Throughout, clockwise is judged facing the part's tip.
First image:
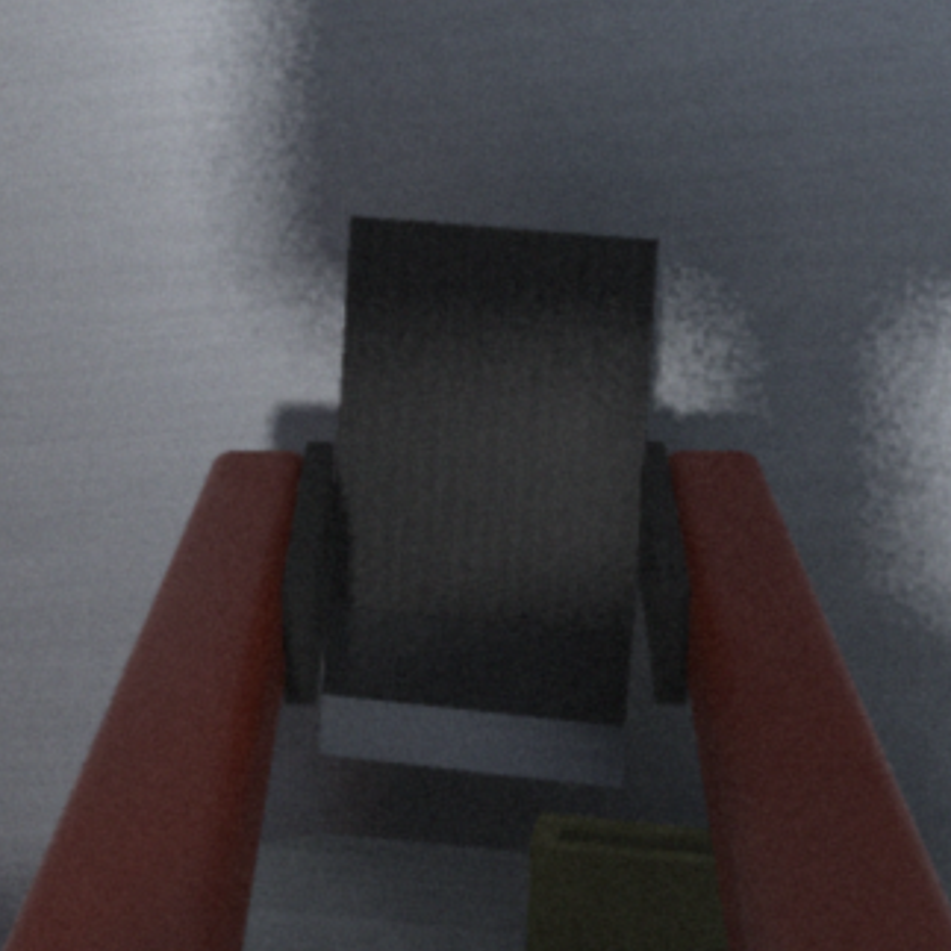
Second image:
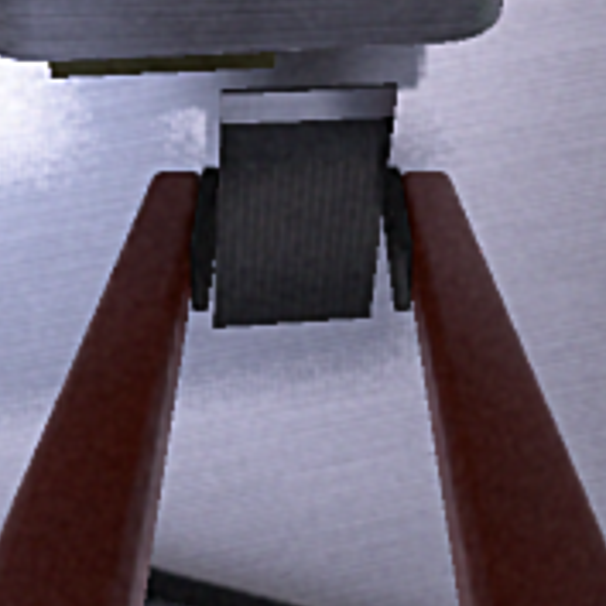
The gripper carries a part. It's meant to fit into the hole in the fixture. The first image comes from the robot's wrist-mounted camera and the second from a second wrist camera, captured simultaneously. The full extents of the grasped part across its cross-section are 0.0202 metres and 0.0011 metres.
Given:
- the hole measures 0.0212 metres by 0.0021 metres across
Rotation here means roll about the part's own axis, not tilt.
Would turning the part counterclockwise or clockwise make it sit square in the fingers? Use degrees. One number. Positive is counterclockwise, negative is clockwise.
-9
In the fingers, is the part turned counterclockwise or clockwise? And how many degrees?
counterclockwise, 9 deg
